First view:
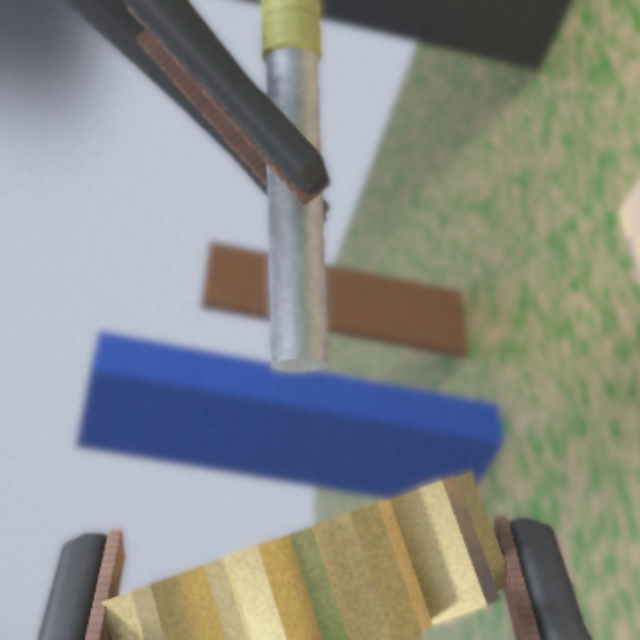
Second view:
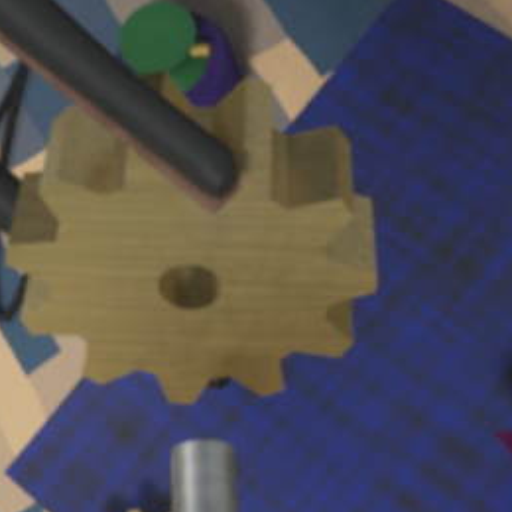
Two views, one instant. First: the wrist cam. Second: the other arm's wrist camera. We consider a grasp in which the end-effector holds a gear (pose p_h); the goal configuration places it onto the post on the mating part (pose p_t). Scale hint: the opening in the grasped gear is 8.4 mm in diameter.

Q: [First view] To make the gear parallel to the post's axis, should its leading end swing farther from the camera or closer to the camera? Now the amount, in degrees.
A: 4° farther
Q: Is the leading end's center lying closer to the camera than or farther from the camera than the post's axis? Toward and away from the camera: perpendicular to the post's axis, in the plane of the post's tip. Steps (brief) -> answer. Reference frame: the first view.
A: The first view: leading end at (289, 535), post at (299, 365)
The second view: leading end at (189, 287), post at (203, 450)
Let g be the gap along the axis, d the offset away from the first view's camera, and s the offset to the right in the first view
s ≈ -1.8 mm
In the first view it looks 21.2 mm out along the axis: 0.97 g + 0.23 d = 21.2
In the second view it looks -0.9 mm across the axis (right is positive): 1.0 d + 0.01 s = -0.9
Solving: g = 22.1 mm, d = -0.9 mm
Answer: Closer
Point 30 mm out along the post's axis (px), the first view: (305, 602)
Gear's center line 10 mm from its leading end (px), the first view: (315, 615)
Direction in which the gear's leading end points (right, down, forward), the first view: [-0.32, -0.91, 0.27]
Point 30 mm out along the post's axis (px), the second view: (195, 240)
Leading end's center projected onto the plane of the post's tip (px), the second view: (195, 446)
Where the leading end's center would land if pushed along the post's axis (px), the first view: (286, 364)
